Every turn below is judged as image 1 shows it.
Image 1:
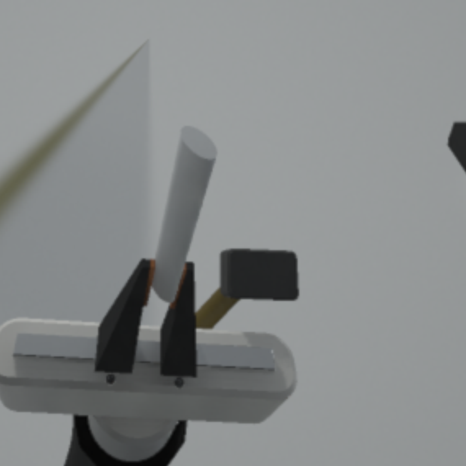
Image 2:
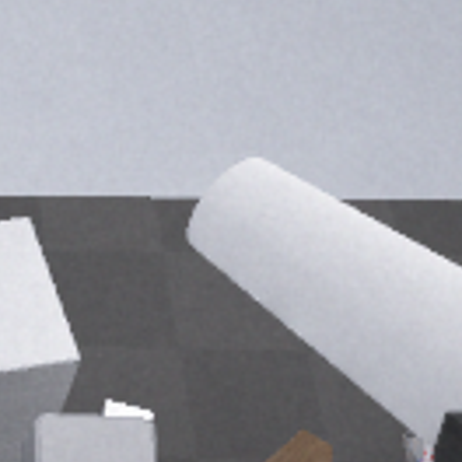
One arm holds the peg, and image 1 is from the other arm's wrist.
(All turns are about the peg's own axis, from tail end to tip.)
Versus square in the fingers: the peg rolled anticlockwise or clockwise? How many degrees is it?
Anticlockwise, 32 degrees
